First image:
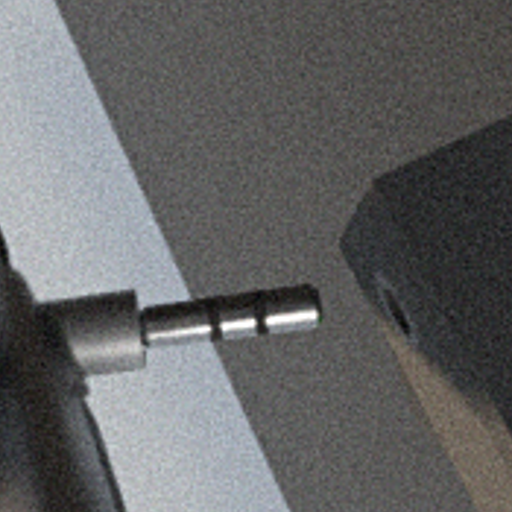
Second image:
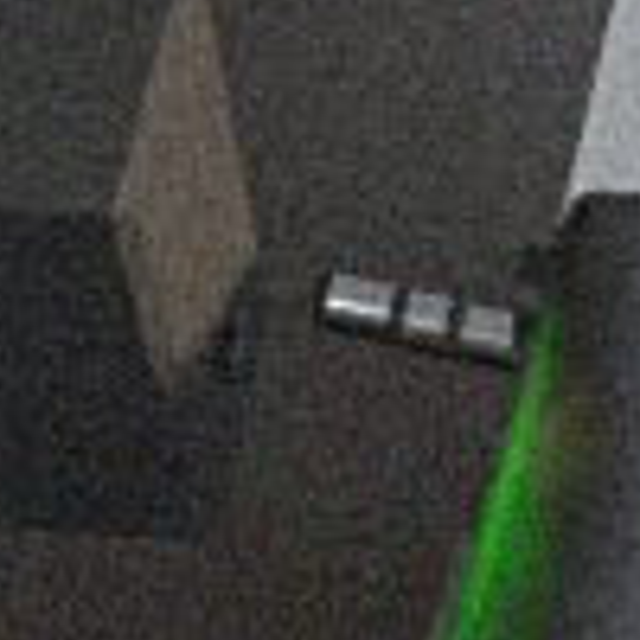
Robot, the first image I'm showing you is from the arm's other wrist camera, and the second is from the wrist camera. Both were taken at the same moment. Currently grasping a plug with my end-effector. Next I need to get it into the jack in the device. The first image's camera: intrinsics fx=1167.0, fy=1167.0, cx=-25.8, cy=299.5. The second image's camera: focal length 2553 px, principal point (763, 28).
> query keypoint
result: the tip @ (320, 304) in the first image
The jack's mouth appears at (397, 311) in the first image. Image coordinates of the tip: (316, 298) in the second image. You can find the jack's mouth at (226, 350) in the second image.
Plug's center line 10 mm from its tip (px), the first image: (190, 322)
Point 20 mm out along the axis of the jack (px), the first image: (142, 426)
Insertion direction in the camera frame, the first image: [0.90, -0.43, -0.11]
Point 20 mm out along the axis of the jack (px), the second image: (575, 374)
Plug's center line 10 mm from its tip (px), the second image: (478, 335)
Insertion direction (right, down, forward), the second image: [-1.00, -0.06, 0.02]
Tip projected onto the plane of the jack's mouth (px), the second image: (255, 294)
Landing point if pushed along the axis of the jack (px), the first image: (363, 284)
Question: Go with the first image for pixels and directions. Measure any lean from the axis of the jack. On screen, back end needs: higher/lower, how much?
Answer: Lower, 17°
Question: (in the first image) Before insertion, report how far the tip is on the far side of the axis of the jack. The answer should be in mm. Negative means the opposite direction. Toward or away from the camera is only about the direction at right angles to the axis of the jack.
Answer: 7
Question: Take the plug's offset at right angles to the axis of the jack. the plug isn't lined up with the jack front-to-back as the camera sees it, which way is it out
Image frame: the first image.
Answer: back, away from the camera
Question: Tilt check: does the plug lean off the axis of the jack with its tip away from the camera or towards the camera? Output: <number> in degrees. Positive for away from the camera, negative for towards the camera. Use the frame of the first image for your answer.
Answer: -2
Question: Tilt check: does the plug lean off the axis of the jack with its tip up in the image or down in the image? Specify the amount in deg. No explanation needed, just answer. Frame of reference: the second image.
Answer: 9 deg up
